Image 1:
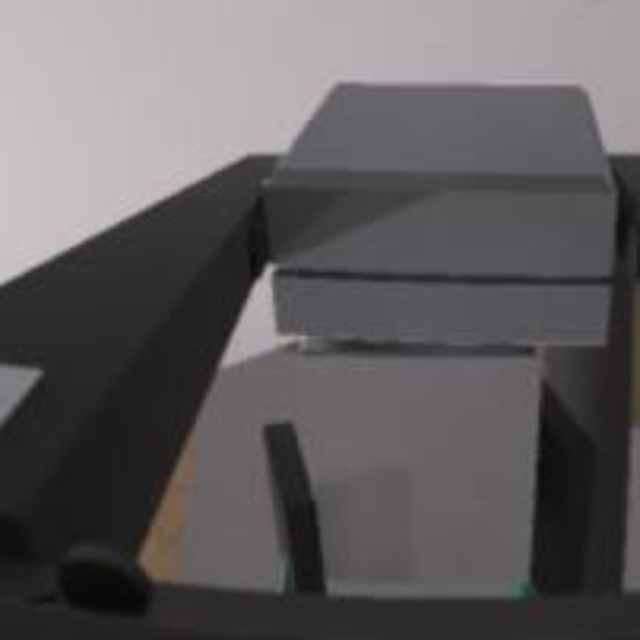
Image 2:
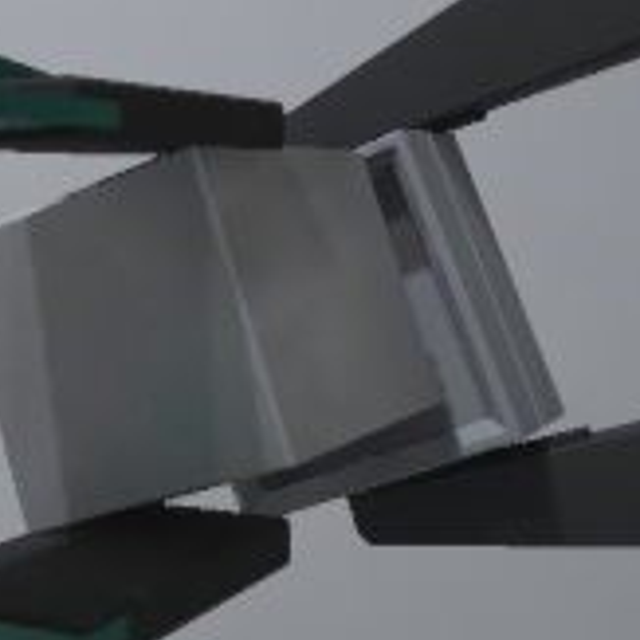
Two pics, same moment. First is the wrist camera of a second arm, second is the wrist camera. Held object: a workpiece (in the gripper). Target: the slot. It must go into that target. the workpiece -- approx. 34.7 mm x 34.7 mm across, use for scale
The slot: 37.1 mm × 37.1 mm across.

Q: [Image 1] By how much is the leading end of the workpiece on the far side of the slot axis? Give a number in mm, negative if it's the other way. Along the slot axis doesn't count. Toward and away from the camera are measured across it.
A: 0.8
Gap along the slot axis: 5.5 mm
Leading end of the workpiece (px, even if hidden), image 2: (290, 311)
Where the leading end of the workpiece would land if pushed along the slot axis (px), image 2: (307, 308)
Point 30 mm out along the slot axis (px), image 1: (450, 423)
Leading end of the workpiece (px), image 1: (423, 297)
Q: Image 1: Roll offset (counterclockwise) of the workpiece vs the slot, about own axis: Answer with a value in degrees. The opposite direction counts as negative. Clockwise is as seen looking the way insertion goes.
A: -3
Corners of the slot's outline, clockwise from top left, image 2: (172, 258), (387, 163), (488, 421), (256, 497)
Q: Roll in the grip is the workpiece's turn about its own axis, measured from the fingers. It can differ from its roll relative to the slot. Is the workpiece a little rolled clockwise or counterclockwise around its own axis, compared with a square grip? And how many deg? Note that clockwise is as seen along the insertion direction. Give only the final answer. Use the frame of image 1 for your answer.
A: Counterclockwise, 18°
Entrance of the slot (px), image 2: (320, 335)
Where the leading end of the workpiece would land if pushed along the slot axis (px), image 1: (423, 267)
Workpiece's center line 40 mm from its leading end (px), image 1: (427, 490)
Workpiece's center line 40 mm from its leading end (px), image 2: (140, 340)
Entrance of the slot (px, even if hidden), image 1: (449, 269)
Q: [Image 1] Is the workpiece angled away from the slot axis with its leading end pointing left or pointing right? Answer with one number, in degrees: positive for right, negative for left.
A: 0
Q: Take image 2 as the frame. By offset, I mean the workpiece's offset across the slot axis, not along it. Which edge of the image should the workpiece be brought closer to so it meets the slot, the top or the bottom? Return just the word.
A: bottom
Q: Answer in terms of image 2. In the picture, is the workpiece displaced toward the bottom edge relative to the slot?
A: No
